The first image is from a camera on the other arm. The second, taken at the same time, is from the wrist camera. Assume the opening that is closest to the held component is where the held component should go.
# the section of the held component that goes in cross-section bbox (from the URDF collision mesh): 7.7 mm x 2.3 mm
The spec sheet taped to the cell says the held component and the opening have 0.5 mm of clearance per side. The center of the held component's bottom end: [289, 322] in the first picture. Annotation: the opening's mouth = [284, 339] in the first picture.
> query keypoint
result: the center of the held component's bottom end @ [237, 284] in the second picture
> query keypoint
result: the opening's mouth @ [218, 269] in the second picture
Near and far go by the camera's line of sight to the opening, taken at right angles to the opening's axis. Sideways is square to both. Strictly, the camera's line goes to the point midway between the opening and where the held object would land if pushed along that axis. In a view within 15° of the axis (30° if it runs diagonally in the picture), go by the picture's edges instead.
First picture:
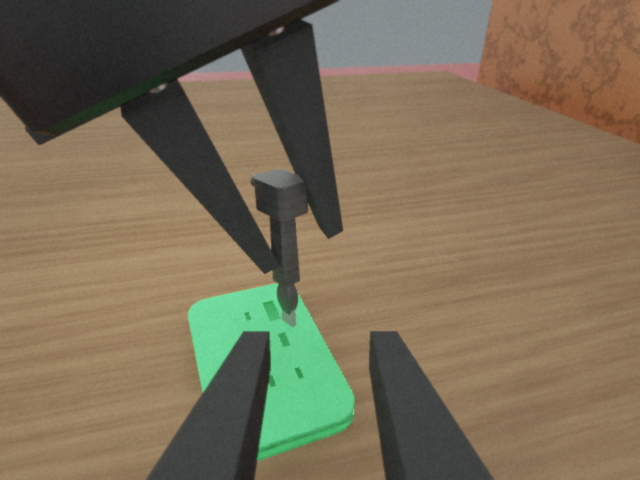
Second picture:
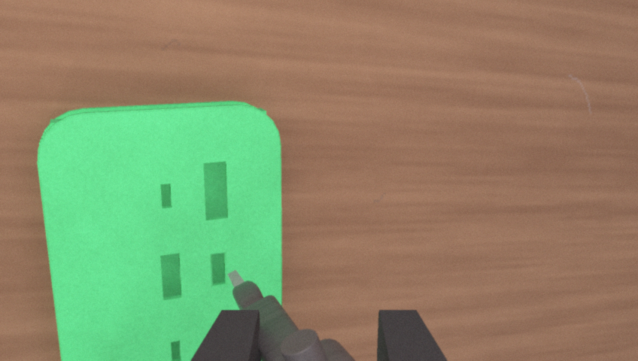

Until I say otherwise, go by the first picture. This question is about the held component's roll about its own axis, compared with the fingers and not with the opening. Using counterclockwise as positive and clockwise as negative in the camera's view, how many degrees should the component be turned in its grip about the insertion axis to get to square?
-22°

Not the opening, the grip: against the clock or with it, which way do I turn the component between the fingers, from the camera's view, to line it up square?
with

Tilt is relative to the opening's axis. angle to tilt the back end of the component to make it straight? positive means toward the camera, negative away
+4°

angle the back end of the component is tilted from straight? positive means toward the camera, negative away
-4°

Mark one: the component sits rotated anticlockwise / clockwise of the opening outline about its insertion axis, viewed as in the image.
anticlockwise

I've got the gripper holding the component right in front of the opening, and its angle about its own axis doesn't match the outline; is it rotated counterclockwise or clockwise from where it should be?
It's rotated 21° counterclockwise from where it should be.

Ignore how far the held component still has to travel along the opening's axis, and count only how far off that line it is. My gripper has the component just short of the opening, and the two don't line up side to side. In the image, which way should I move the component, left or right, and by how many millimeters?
Left, 2.5 mm
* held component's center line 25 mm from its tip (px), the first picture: [286, 276]
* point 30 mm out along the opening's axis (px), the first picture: [282, 288]
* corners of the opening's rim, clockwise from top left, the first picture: [278, 333], [284, 332], [290, 344], [283, 346]
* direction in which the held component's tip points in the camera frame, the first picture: [0.02, 0.89, 0.46]
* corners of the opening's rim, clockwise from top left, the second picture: [211, 255], [224, 253], [225, 284], [213, 286]
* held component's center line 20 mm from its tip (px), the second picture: [259, 315]
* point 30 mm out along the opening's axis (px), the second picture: [249, 324]
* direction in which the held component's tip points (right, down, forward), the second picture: [-0.36, -0.19, 0.91]
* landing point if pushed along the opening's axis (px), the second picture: [228, 269]
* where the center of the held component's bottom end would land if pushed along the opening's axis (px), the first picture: [289, 338]

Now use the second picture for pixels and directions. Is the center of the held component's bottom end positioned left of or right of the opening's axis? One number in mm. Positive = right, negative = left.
2.2

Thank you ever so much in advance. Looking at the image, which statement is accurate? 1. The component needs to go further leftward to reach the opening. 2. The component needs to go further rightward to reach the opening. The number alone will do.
1

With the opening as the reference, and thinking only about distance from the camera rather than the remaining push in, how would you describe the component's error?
Further from the camera than the target
